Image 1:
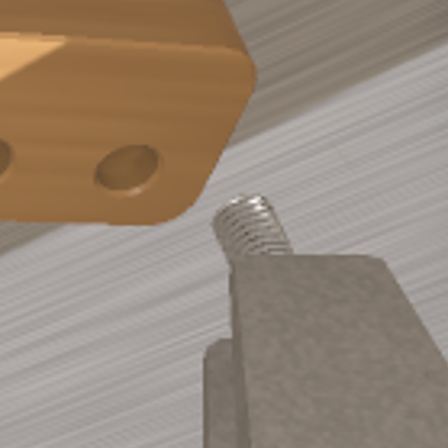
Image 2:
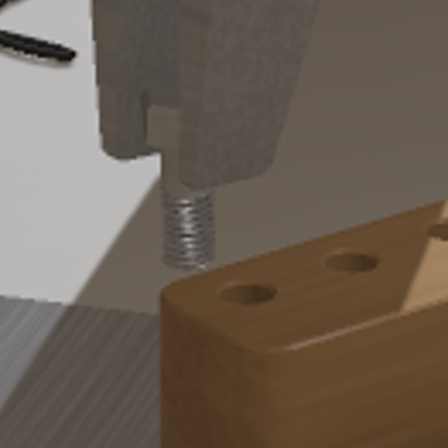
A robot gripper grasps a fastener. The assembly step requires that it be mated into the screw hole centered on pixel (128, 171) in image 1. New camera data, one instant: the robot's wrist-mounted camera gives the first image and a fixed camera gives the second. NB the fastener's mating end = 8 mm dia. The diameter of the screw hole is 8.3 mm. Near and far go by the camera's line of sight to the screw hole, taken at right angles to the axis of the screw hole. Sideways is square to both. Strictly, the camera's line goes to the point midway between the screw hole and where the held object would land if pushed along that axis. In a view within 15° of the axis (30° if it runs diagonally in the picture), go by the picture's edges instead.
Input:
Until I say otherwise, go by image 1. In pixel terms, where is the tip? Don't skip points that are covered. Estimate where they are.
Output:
(240, 215)
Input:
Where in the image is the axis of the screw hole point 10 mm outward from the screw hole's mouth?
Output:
(148, 226)
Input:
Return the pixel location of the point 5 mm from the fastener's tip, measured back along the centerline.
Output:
(253, 242)
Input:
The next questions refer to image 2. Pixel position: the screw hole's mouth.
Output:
(246, 291)
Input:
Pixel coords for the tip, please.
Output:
(188, 260)
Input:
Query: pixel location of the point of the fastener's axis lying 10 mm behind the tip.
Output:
(187, 200)
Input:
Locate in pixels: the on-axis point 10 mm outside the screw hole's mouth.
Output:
(246, 232)
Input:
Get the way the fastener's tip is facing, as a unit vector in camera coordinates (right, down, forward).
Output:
[0.03, 0.84, 0.55]
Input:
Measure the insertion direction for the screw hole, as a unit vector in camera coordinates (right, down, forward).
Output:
[0.02, 0.86, 0.52]
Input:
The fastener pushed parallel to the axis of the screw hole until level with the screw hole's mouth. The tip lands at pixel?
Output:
(188, 315)
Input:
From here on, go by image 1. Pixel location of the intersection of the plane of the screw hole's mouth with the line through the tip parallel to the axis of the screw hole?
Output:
(220, 165)
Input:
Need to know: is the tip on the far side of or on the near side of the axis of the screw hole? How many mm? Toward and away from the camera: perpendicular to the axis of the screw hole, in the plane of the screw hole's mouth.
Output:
Far side, 5.5 mm
